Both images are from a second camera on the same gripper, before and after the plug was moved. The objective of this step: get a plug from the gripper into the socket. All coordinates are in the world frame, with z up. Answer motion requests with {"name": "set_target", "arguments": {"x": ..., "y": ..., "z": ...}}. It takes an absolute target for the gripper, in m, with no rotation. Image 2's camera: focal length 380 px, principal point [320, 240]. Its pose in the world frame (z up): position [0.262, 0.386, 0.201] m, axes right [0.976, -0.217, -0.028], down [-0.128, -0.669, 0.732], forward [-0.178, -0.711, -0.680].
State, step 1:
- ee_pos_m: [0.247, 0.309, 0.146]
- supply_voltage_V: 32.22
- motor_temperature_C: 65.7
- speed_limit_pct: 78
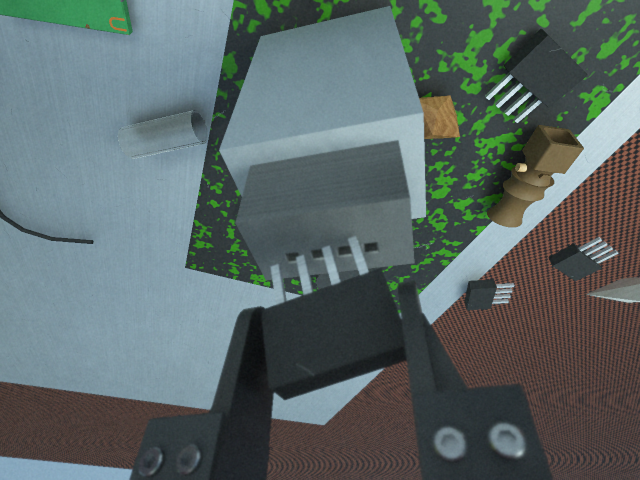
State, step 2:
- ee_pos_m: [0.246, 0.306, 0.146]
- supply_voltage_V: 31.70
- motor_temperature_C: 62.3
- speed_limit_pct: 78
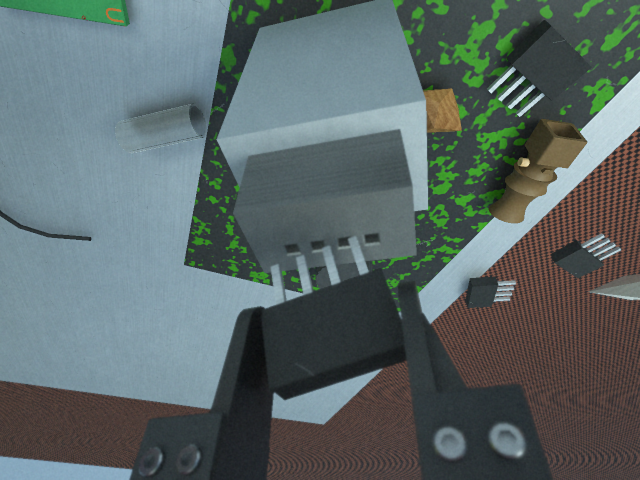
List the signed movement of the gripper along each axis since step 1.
[-0.001, -0.003, 0.000]
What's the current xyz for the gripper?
[0.246, 0.306, 0.146]
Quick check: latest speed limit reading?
78%
